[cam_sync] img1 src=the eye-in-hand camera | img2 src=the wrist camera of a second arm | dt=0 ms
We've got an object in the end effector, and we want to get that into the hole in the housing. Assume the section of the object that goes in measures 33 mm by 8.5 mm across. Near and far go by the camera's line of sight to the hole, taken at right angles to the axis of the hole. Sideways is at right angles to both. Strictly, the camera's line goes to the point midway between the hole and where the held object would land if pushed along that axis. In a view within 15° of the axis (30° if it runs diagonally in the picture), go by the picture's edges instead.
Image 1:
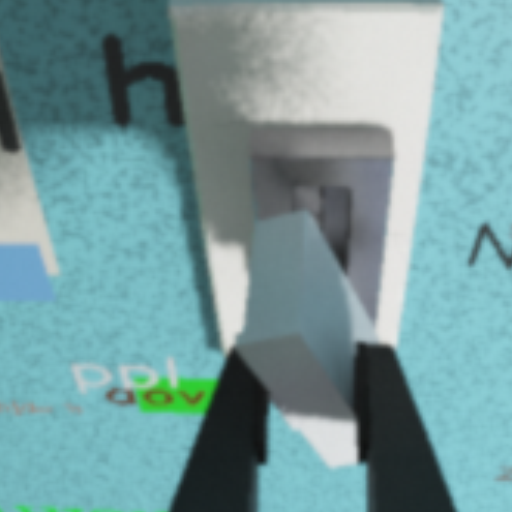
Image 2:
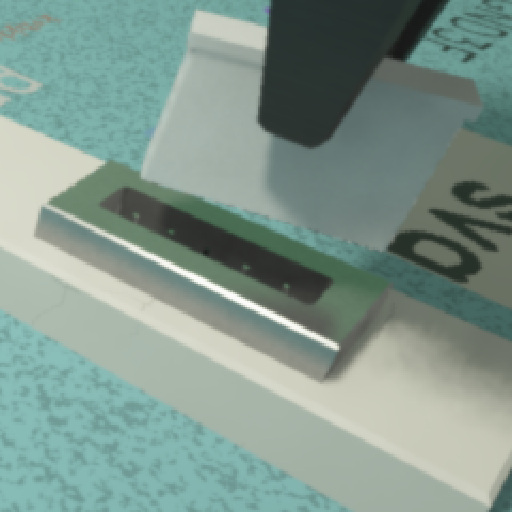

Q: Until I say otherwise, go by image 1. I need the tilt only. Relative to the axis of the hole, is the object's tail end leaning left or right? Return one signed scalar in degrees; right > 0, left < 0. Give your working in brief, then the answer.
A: Leading end at (322,284)
20 mm back along its center line: (317,392)
If it were straight, that would be at (323,396)
The difference has a component of 6.4 px left
At about 7.01 px/mm, that's 6.4 / 7.01 = 0.9 mm
Its tail end leans asin(0.9 / 20) = 3° that way, so its leading end points right
Answer: -3

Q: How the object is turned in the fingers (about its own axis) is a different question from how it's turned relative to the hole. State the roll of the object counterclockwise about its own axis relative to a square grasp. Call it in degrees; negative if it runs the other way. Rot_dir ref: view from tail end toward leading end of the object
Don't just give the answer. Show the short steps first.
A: Across its leading end, its midline runs from (297,290) to (347,278)
Square in the fingers, that would run from (294,283) to (349,285)
So it's rolled about 22° counterclockwise
Answer: 22

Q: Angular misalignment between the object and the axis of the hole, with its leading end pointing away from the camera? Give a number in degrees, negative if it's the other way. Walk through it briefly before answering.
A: Leading end at (322,284)
20 mm back along its center line: (317,392)
If it were straight, that would be at (323,396)
The difference has a component of 3.6 px toward the camera
At about 3.45 px/mm, that's 3.6 / 3.45 = 1.0 mm
Its tail end leans asin(1.0 / 20) = 3° that way, so its leading end points away from the camera
Answer: 3

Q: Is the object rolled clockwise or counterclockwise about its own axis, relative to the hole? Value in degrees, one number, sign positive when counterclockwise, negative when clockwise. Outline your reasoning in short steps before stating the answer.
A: Across its leading end, its midline runs from (297,290) to (347,278)
Matched to the hole, that would run from (294,283) to (349,285)
So it's rolled about 22° counterclockwise
Answer: 22

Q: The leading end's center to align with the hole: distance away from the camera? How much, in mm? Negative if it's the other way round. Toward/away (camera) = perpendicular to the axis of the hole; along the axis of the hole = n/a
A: 4.2

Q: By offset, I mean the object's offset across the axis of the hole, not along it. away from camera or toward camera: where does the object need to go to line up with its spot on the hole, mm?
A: away from camera, 4.2 mm
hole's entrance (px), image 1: (321,256)
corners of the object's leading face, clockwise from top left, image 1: (252,221), (307,207), (381,338), (334,348)
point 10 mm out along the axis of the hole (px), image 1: (321,304)
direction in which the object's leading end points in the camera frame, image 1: [0.04, -0.85, 0.53]
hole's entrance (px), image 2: (210,240)
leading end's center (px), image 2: (259,201)
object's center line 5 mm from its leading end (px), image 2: (273,171)
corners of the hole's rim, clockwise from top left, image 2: (95,205), (125,184), (336,280), (311,306)
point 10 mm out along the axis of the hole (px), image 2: (232,184)
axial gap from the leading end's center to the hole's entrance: 9.1 mm
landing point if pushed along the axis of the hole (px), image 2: (237,253)
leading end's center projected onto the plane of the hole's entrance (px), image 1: (321,239)

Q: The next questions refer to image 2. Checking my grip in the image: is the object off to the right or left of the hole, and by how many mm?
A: Right, 4.1 mm

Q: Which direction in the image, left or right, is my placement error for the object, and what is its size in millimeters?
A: Right, 4.1 mm
